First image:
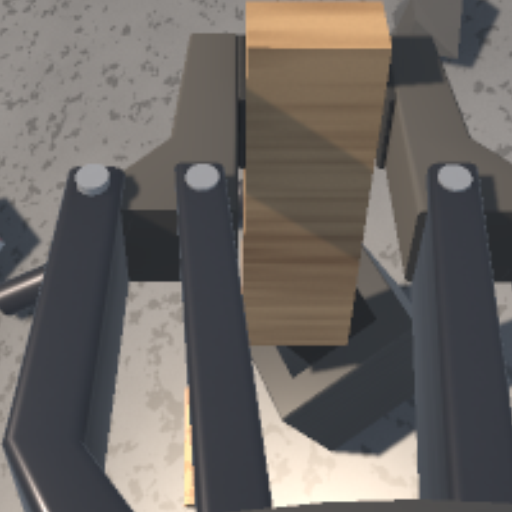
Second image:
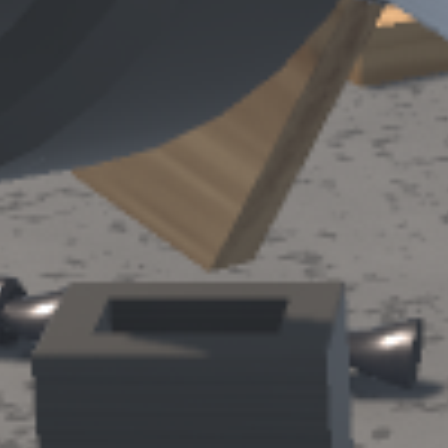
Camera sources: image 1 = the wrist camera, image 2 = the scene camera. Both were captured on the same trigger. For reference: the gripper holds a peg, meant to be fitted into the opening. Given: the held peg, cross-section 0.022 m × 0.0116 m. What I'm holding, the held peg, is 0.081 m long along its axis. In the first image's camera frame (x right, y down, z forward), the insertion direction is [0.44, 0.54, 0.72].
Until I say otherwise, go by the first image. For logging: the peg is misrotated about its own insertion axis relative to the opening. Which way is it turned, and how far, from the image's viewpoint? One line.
clockwise 23 degrees
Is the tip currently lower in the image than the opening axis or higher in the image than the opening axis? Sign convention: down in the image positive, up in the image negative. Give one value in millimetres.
3.2
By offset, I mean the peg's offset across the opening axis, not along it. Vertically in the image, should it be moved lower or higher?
Higher
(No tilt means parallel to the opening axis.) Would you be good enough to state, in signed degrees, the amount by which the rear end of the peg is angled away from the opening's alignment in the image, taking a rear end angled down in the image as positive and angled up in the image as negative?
-13°
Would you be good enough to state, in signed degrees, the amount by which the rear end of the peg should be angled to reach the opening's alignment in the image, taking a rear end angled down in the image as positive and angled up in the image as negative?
+13°
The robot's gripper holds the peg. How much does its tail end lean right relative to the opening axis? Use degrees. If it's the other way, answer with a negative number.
26
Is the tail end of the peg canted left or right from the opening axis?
right
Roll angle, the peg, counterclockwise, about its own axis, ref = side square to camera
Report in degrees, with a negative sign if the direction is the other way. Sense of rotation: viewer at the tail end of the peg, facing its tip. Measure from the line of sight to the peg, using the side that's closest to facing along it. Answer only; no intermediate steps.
7
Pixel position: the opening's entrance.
[321, 326]
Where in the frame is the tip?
[293, 321]
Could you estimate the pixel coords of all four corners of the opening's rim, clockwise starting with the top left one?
[268, 332], [349, 275], [377, 319], [292, 378]
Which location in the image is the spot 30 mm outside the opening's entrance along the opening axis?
[266, 278]
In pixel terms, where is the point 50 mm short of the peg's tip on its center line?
[305, 161]
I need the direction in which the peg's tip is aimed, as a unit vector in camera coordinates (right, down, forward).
[0.00, 0.76, 0.65]
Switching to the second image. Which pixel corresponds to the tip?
[162, 217]
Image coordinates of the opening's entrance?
[191, 315]
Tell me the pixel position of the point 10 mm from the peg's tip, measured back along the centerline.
[197, 148]
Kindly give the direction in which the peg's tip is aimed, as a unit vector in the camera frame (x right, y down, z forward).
[-0.42, 0.87, 0.26]
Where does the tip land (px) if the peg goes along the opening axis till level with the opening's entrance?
[168, 321]
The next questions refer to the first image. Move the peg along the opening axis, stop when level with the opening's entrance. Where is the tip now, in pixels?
[316, 341]
